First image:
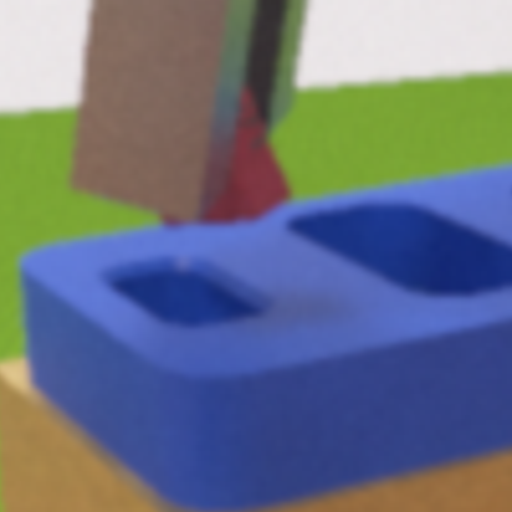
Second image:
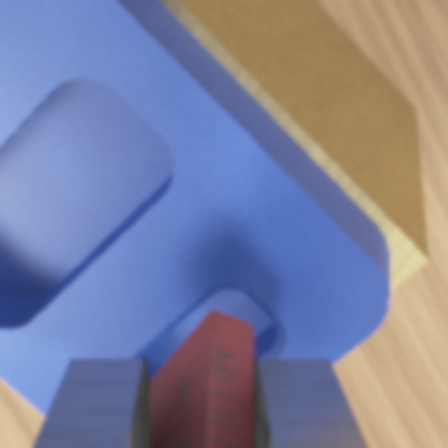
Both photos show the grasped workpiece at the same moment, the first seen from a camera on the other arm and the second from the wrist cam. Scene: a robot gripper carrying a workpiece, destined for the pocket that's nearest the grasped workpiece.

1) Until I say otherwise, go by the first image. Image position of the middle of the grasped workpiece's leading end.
(227, 212)

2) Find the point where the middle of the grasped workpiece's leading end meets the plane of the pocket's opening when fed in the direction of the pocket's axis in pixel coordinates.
(231, 296)

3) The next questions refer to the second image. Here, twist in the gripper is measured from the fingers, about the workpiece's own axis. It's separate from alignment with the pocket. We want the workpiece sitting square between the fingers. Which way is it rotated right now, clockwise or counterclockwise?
Right now it's rotated clockwise, by 30°.

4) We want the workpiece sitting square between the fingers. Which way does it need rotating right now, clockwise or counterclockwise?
It needs rotating counterclockwise, by 30°.

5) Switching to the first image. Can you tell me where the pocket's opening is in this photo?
(184, 289)

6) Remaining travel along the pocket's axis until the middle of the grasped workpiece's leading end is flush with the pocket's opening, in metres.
0.0120 m

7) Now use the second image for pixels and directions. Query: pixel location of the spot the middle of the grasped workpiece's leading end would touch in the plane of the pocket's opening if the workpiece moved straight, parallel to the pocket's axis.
(209, 323)

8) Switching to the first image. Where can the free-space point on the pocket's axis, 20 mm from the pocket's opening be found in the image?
(178, 151)

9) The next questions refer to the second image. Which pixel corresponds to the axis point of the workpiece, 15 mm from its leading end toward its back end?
(196, 428)

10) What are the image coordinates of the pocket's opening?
(200, 360)

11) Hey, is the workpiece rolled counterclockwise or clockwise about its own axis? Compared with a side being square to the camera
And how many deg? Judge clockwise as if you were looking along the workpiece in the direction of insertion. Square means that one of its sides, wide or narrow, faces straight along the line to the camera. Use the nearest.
Clockwise, 28°

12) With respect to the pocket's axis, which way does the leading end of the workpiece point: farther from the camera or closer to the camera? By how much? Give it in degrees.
Closer, 18°

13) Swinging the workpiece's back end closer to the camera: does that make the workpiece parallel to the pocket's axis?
Yes

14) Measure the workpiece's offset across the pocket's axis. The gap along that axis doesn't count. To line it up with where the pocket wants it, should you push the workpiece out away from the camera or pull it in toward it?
Push out

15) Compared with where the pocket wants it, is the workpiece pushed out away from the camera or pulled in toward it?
Pulled in

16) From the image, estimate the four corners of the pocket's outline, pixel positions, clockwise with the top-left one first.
(117, 380), (229, 283), (287, 339), (174, 430)

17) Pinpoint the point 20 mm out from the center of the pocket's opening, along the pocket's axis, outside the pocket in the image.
(182, 419)

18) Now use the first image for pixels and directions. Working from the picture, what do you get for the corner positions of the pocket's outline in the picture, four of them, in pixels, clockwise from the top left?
(98, 271), (187, 255), (277, 308), (181, 327)

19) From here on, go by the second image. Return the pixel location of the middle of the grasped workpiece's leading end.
(198, 356)

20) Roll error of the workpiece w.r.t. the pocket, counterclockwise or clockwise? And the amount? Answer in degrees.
Counterclockwise, 13°

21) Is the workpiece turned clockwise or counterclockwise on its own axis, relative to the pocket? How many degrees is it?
Counterclockwise, 13°

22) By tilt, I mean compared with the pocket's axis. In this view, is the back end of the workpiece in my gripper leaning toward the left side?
No

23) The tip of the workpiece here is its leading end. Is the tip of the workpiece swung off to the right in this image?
No.

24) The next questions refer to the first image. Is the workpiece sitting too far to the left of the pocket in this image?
No

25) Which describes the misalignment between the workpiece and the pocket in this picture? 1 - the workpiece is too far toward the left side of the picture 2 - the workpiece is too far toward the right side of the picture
2
